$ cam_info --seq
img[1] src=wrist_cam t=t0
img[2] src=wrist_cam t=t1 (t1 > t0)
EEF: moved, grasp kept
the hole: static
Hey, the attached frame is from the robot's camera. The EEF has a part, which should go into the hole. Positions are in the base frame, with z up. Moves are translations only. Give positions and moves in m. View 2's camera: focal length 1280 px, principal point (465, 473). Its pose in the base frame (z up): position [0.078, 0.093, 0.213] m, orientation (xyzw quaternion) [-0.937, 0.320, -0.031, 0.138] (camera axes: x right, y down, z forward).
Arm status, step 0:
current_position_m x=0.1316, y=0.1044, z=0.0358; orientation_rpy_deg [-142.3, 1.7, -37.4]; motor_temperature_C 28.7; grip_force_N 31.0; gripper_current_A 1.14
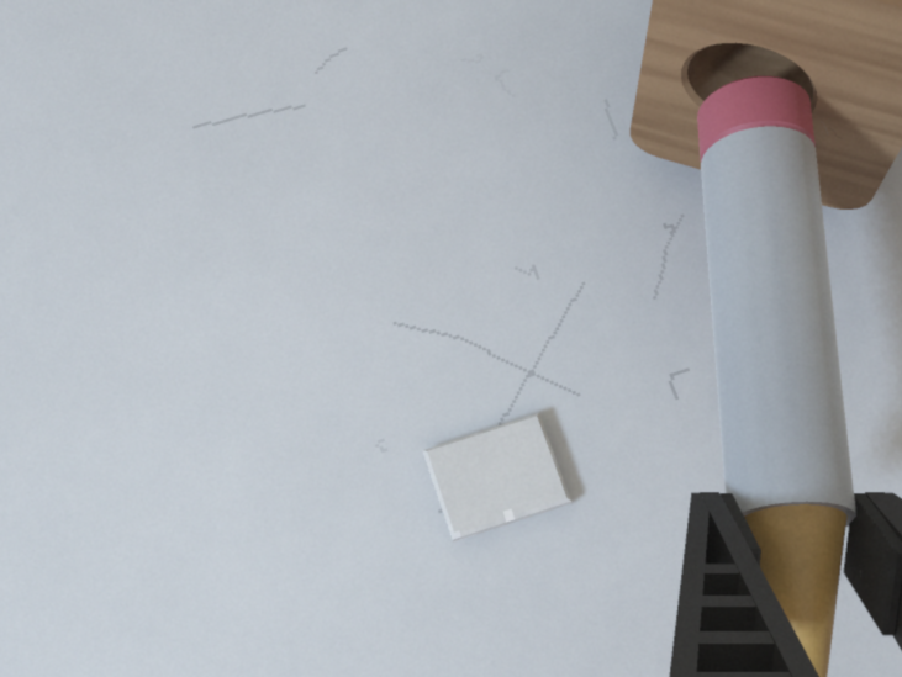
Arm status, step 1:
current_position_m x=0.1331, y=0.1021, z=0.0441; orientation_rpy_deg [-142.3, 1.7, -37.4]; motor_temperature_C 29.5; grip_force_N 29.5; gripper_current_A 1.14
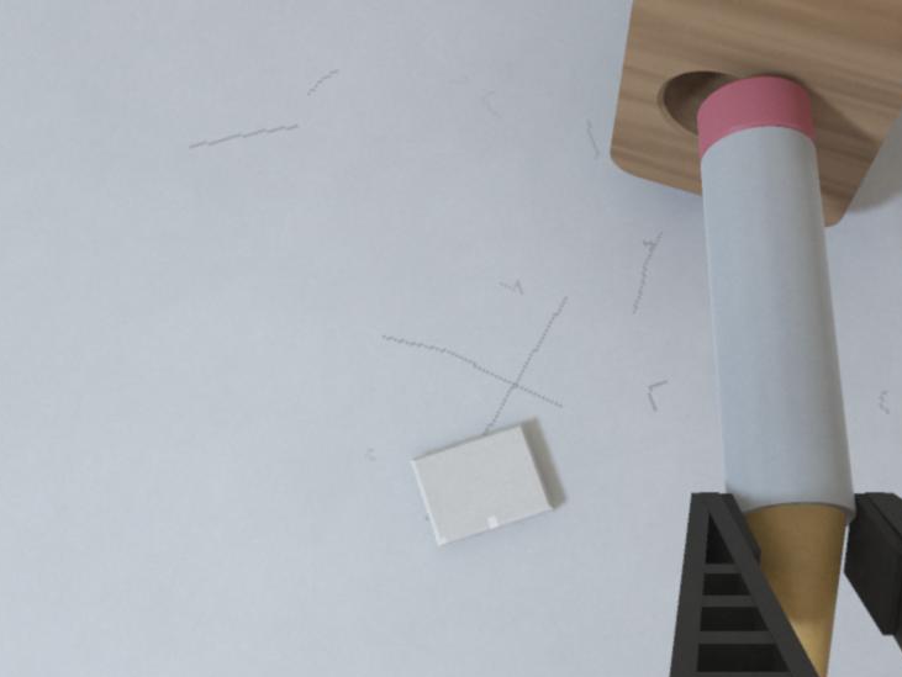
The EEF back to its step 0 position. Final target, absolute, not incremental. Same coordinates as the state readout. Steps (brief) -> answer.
Now at x=0.1331, y=0.1021, z=0.0441
Move by x=-0.0015, y=0.0023, z=-0.0083
x: 0.1331 - 0.0015 = 0.1316
y: 0.1021 + 0.0023 = 0.1044
z: 0.0441 - 0.0083 = 0.0358
Final answer: x=0.1316, y=0.1044, z=0.0358
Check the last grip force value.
29.5 N
